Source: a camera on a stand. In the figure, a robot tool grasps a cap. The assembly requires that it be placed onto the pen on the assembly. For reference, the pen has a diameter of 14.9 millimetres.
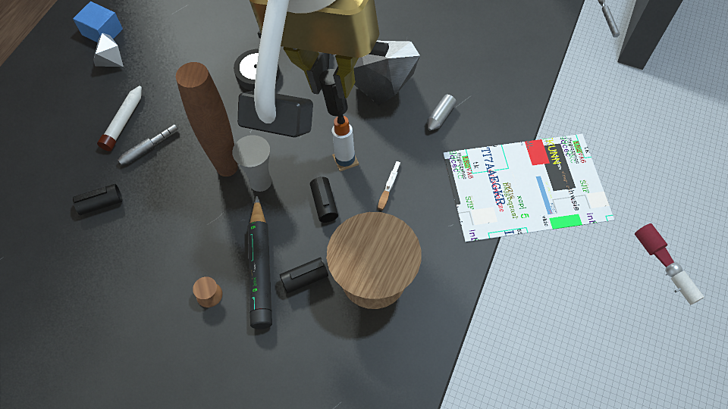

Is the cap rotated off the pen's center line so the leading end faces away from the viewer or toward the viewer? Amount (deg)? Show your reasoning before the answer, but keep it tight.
Leading end at (337, 108)
30 mm back along its center line: (332, 84)
If it were straight, that would be at (335, 85)
The difference has a component of 0.8 px away from the viewer
At about 0.85 px/mm, that's 0.8 / 0.85 = 0.9 mm
Its rear end leans asin(0.9 / 30) = 2° that way, so its leading end points toward the viewer
Final answer: 2 deg toward
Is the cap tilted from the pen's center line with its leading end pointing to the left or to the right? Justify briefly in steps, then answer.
Leading end at (337, 108)
30 mm back along its center line: (332, 84)
If it were straight, that would be at (335, 85)
The difference has a component of 2.9 px to the left
At about 1.16 px/mm, that's 2.9 / 1.16 = 2.5 mm
Its rear end leans asin(2.5 / 30) = 5° that way, so its leading end points to the right
Final answer: Right
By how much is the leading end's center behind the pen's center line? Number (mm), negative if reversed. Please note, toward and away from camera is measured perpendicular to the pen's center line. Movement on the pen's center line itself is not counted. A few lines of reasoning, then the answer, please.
Leading end at (337, 108), pen at (340, 115)
Gap along the axis ≈ 7.5 mm
Pushed straight on, it lands at (338, 114)
Its miss has a component of 1.5 px away from the viewer
Scale that way ≈ 0.84 px/mm
Offset = 1.5 / 0.84 = 1.8 mm
Final answer: +1.8
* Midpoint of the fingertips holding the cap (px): (333, 86)
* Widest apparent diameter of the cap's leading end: 21 px
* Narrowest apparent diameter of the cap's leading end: 15 px
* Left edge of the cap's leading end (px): (327, 110)
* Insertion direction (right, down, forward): [0.04, 0.53, 0.85]
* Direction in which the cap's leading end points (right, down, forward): [0.13, 0.55, 0.83]
